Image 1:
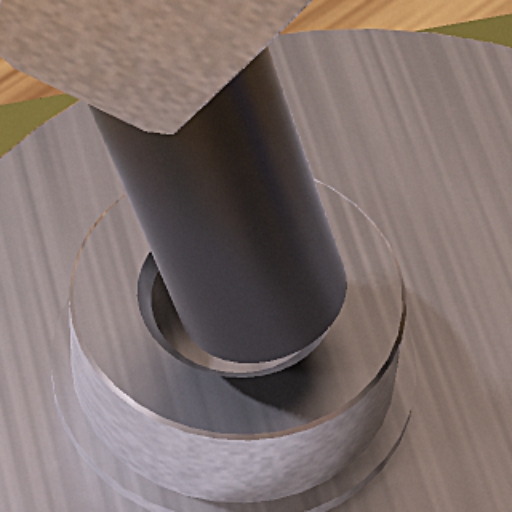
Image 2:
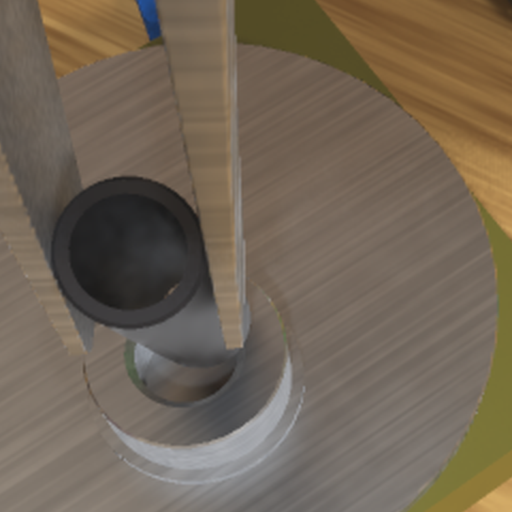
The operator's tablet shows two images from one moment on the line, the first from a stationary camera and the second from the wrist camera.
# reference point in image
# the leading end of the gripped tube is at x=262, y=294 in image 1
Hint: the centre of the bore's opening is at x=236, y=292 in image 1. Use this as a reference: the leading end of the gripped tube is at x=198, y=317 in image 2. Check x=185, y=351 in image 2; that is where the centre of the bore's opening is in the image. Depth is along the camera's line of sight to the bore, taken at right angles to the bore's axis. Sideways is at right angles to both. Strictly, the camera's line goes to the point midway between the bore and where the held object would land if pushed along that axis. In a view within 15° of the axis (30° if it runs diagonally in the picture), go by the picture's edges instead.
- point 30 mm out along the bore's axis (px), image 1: x=249, y=96
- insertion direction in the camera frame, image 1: [0.08, 0.60, 0.80]
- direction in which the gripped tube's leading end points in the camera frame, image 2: [-0.09, 0.01, 1.00]
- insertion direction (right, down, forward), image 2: [-0.06, 0.30, 0.95]
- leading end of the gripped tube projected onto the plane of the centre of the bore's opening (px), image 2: x=203, y=331
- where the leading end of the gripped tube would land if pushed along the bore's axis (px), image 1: x=259, y=326

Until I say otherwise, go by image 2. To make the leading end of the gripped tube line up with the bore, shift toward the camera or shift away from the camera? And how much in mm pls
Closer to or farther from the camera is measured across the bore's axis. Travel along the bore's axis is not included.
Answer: toward, 2 mm

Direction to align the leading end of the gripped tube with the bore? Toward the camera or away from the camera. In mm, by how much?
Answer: toward, 2 mm

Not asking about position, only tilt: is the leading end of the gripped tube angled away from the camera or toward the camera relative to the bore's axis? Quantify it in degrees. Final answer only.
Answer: away, 16 degrees

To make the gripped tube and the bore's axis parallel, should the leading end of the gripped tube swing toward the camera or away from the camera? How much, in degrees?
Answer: toward, 16 degrees
